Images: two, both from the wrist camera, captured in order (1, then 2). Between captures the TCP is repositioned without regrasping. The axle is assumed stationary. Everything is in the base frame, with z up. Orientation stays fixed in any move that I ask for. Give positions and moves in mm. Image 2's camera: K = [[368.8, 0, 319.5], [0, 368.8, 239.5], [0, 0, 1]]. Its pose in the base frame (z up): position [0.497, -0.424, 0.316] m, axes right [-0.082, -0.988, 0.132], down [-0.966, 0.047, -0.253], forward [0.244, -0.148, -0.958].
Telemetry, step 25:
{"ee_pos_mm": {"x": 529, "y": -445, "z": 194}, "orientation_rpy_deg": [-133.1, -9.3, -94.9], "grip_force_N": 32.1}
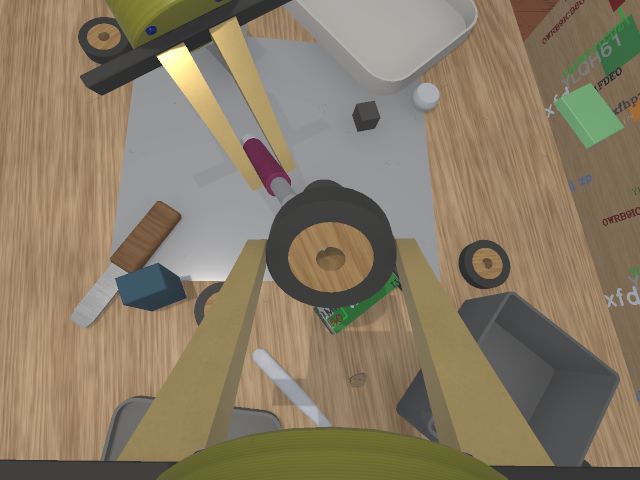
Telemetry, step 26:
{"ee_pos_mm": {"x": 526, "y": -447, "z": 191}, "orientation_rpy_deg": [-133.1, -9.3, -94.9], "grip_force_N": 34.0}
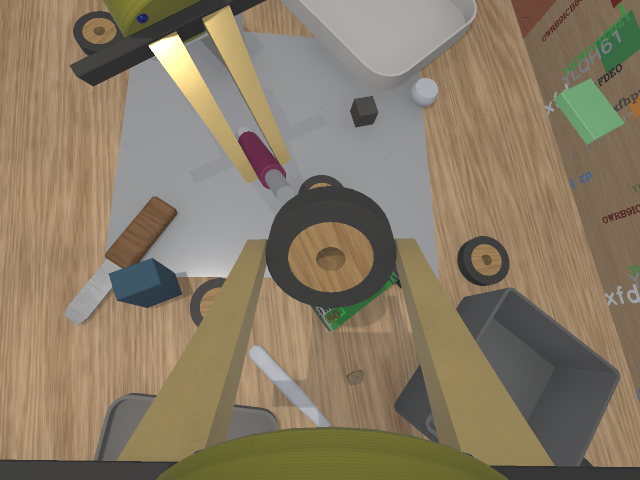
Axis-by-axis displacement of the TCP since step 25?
{"x": -3, "y": -2, "z": -3}

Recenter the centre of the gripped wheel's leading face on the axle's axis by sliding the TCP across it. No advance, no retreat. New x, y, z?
{"x": 524, "y": -444, "z": 190}

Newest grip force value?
34.0 N
